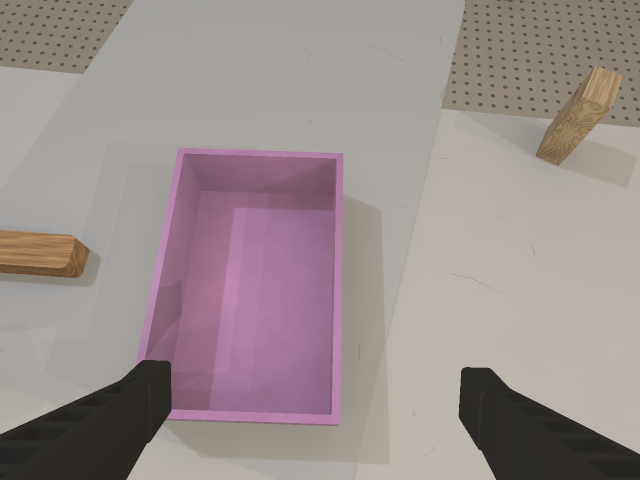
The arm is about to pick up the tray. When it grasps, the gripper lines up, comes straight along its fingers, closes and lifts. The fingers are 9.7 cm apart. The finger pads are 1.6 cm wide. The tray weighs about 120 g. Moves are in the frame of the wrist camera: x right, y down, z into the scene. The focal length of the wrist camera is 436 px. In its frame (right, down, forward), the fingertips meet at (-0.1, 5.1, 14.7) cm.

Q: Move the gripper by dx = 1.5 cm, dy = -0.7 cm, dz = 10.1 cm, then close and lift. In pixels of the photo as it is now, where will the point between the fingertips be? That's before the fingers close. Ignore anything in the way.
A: (342, 317)

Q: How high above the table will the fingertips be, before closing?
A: 1.9 cm

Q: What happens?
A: It's held firmly, and lifts cleanly.

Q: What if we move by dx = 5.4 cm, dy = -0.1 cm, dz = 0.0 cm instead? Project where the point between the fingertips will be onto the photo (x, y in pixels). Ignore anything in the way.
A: (476, 388)

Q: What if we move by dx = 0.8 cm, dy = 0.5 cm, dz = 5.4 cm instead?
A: (334, 360)
